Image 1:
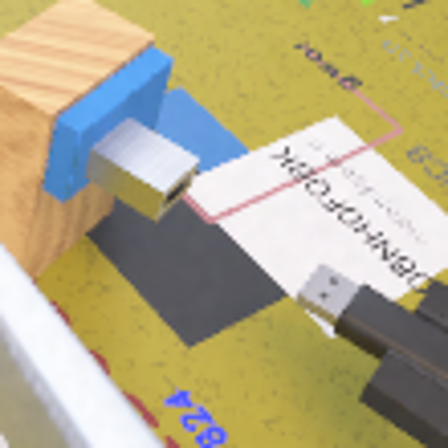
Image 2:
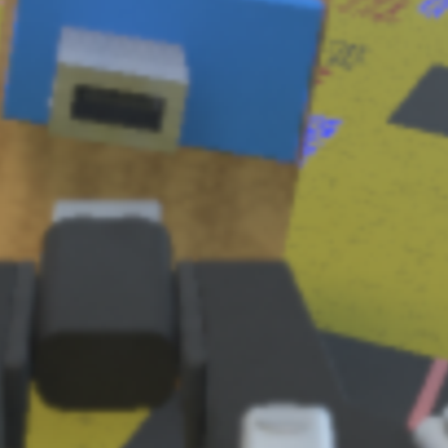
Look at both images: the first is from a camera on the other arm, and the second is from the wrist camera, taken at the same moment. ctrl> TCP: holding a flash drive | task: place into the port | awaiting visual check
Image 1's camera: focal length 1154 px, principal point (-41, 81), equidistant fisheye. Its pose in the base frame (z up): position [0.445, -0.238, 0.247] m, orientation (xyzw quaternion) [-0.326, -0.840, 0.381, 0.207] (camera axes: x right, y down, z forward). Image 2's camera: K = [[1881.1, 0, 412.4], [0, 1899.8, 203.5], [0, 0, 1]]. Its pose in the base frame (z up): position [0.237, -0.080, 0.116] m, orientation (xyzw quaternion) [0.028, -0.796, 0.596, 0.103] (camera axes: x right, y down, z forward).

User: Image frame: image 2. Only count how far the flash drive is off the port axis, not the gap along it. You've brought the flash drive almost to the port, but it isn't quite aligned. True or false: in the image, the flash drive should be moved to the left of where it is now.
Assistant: False
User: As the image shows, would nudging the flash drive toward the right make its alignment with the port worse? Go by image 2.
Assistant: No
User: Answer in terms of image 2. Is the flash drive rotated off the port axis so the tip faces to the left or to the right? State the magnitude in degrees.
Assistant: 0°
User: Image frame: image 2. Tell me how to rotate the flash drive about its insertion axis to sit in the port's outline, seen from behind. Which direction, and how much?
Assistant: Clockwise, 8 degrees
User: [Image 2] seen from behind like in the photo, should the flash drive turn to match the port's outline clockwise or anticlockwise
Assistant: clockwise
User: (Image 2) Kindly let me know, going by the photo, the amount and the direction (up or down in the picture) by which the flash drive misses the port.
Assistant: Down, 2.7 mm
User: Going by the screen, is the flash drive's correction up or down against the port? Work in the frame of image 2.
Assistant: The correction is up on the screen.
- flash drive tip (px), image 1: (307, 281)
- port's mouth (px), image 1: (177, 190)
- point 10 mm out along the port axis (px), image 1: (210, 209)
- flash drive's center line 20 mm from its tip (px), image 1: (375, 323)
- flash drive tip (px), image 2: (107, 220)
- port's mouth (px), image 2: (117, 108)
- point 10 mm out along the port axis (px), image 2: (118, 127)
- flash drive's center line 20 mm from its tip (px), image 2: (106, 278)
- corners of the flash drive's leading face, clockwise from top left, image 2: (55, 201), (160, 202), (159, 239), (55, 238)
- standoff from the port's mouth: 40.5 mm
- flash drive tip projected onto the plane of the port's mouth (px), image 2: (108, 128)
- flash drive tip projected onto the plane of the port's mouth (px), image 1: (173, 199)
